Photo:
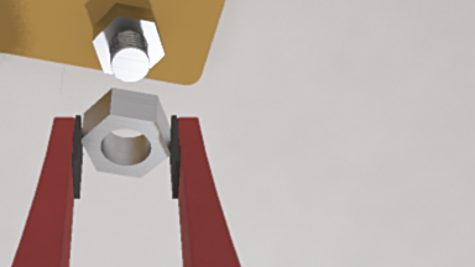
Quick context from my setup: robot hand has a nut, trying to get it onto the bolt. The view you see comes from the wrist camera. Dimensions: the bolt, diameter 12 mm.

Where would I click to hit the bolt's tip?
[130, 65]
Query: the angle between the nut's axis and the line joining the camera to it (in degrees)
42
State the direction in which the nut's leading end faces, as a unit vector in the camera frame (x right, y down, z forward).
[0.04, -0.70, 0.71]
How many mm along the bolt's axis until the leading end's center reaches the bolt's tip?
33.5 mm
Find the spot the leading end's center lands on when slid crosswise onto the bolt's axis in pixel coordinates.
[137, 127]
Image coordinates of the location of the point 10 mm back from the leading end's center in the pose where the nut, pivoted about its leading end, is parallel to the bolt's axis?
[129, 141]
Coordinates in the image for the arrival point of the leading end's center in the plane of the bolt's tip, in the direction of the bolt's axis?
[122, 58]
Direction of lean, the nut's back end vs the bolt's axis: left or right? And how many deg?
6° left
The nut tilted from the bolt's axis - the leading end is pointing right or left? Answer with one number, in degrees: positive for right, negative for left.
6
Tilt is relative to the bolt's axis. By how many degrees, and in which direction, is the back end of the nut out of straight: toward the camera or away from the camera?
9°, away from the camera
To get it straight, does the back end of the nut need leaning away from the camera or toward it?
Toward the camera
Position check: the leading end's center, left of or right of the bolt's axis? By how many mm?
2.2 mm left
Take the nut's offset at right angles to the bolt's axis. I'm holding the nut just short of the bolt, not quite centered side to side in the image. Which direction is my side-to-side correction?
Rightward.
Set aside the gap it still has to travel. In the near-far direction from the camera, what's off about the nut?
It's too near the camera.
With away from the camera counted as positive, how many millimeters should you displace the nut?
2.6 mm
